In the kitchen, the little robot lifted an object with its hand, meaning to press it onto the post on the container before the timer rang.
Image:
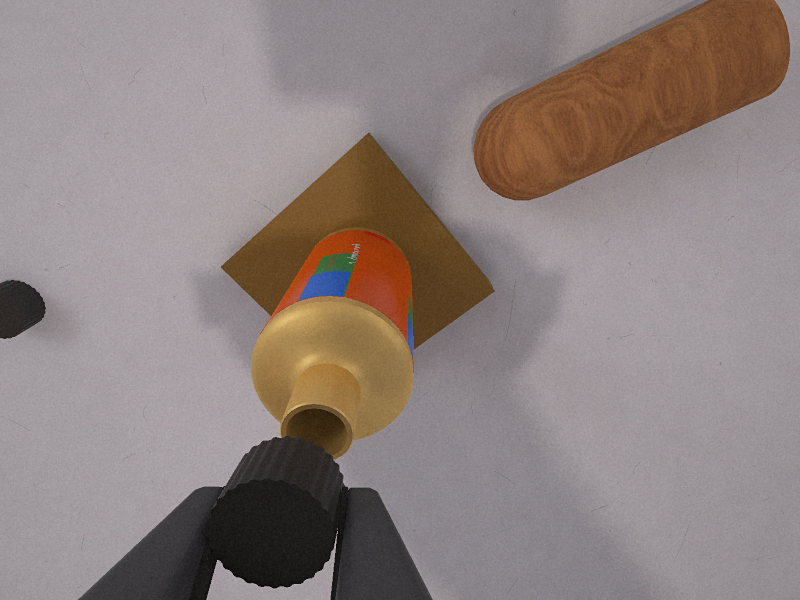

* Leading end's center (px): [289, 485]
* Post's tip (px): [316, 434]
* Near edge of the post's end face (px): [325, 404]
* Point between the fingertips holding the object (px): [287, 491]
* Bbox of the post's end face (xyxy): [279, 402, 353, 463]
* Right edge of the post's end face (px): [352, 443]
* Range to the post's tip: 9.6 cm
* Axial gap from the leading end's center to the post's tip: 11 mm
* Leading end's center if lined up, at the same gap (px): [305, 475]
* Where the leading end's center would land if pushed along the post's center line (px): [302, 444]
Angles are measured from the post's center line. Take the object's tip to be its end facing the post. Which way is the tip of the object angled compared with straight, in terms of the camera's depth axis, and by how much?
Away from the camera, 9°
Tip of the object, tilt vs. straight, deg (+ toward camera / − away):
-9°
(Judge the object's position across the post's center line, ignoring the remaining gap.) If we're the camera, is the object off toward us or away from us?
away from us
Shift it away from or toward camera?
Toward
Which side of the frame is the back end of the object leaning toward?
Left
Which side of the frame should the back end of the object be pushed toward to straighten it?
Right
